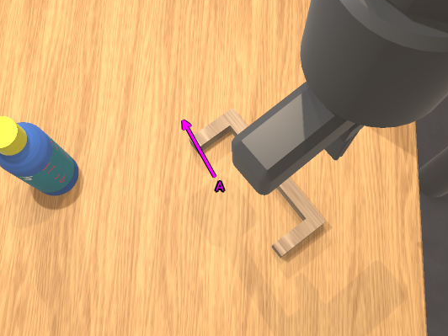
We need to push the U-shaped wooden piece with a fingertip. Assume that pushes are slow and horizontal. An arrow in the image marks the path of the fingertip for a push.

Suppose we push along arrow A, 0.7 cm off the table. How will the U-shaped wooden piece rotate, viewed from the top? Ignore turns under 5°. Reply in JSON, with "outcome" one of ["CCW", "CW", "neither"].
{"outcome": "CW"}
